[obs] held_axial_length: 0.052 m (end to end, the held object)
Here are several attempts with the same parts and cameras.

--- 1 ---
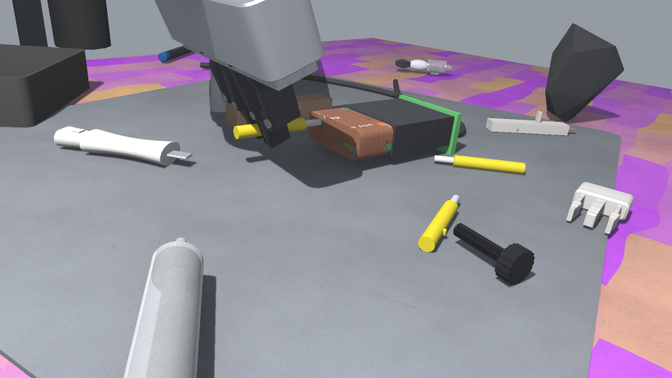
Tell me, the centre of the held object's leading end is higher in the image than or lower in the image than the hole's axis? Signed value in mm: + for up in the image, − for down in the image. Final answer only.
3.1
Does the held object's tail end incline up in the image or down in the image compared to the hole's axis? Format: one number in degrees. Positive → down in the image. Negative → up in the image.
0
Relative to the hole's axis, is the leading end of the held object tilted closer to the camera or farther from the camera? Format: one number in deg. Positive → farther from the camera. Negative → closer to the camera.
-2
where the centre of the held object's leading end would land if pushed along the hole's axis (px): x=320, y=121
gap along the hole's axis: 0.9 mm

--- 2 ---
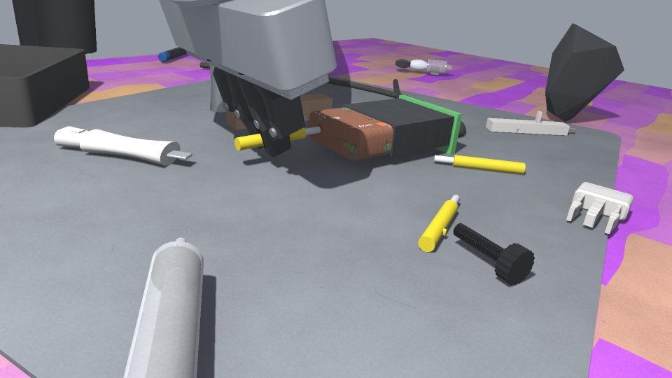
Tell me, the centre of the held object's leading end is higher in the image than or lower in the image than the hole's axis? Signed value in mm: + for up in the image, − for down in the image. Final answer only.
-1.1
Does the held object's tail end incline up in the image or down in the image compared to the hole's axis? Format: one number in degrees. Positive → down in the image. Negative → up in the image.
1
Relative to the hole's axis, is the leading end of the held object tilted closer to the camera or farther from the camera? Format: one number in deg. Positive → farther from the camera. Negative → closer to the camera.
-1
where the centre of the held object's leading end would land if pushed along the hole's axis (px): x=319, y=129
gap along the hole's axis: 0.6 mm

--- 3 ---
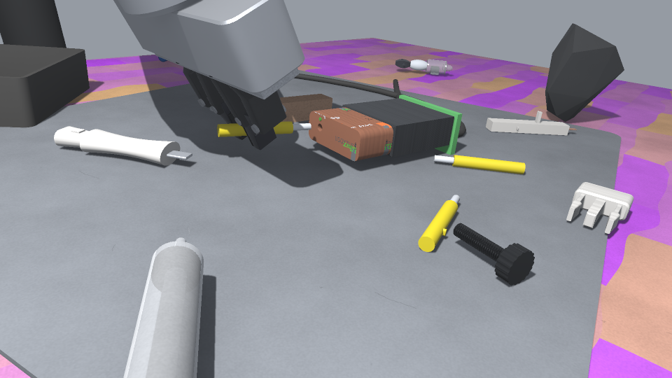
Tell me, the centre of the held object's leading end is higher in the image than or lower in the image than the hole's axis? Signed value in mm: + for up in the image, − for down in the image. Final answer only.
1.3
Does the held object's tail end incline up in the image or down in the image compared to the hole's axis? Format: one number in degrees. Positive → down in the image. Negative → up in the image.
-5
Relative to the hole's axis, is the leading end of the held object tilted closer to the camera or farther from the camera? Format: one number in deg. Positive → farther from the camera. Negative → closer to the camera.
-14
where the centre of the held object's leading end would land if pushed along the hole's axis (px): x=319, y=125
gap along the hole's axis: 6.8 mm

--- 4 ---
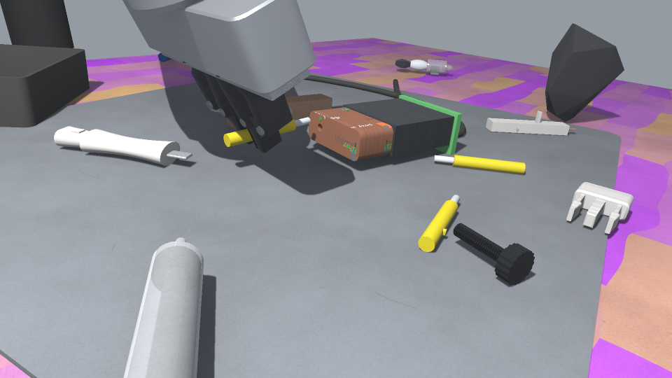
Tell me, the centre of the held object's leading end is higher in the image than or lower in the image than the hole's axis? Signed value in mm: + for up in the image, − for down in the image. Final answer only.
4.8
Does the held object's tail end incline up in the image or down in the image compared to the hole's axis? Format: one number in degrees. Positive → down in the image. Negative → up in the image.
5
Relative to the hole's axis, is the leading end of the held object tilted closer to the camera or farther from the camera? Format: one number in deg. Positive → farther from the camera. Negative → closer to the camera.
1
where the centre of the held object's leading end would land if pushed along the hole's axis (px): x=319, y=119
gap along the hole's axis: 7.7 mm

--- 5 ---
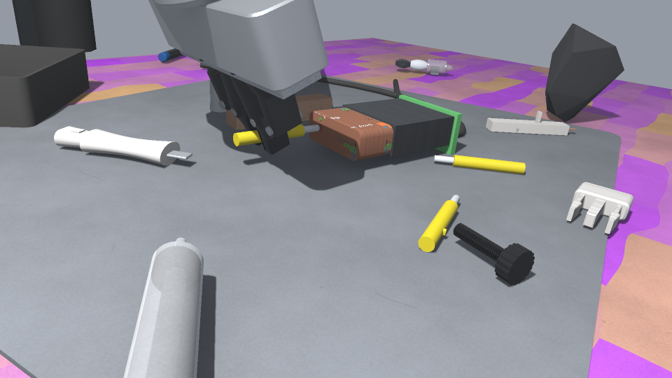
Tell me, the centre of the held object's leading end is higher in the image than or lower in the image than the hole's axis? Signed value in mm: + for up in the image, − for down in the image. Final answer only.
0.0
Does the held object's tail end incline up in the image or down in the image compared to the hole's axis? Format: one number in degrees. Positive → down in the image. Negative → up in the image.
0
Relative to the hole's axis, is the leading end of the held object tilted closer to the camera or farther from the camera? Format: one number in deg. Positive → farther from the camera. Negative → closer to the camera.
0
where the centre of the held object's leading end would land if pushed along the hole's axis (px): x=319, y=127
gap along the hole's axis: 1.6 mm
